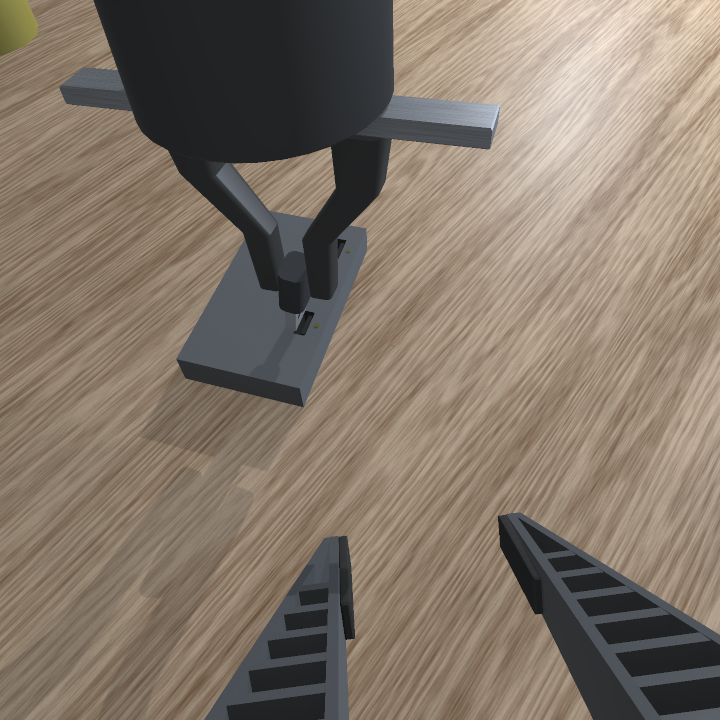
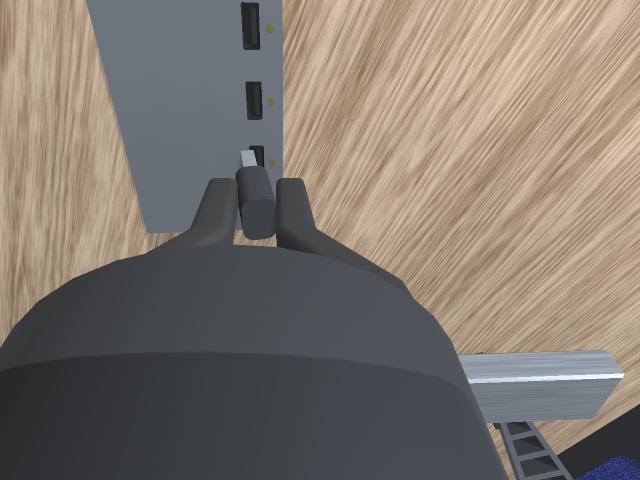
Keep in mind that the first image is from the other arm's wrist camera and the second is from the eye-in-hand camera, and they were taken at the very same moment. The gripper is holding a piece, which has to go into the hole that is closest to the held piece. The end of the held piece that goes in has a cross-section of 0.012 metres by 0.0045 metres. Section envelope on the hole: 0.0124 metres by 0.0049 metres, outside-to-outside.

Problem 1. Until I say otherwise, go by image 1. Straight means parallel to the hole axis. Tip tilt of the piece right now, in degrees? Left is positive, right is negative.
+6°

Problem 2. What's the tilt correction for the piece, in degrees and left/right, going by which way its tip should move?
6° right

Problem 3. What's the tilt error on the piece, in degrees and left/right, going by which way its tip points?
6° left

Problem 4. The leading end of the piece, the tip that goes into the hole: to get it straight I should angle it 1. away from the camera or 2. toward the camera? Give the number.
2

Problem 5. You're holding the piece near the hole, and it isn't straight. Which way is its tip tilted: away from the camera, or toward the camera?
away

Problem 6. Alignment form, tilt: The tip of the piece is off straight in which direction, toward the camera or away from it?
The tip is off straight by 2° away from the camera.

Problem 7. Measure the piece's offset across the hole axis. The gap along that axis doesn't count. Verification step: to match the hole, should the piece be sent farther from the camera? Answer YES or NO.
NO

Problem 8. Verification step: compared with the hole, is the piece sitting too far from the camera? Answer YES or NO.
YES

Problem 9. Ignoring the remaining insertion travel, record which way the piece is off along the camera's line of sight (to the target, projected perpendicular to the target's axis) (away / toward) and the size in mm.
Away, 1.2 mm

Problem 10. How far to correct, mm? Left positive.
-3.0 mm

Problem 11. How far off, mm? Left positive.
3.0 mm
